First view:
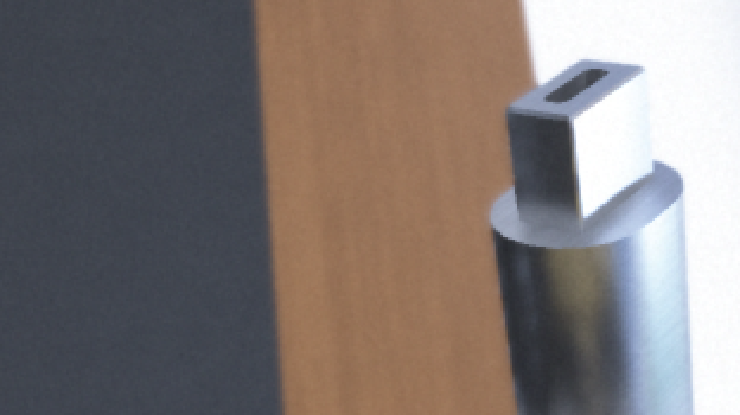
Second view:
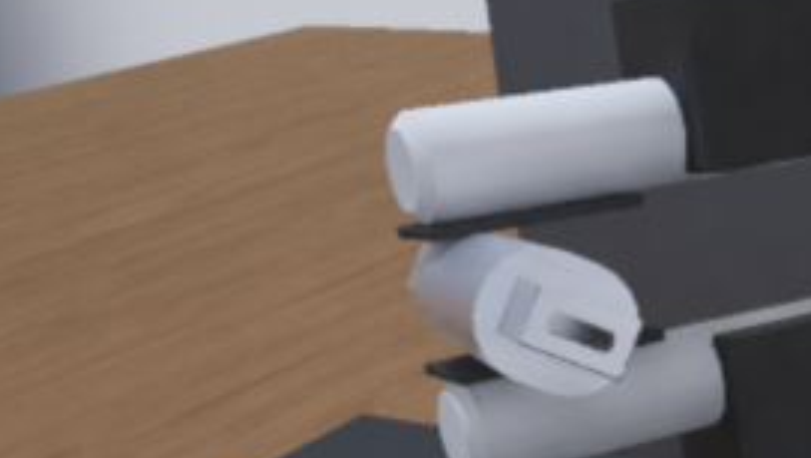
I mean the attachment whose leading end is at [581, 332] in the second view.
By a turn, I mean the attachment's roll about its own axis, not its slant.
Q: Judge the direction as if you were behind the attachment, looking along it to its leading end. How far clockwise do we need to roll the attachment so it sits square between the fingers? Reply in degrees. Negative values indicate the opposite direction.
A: 31
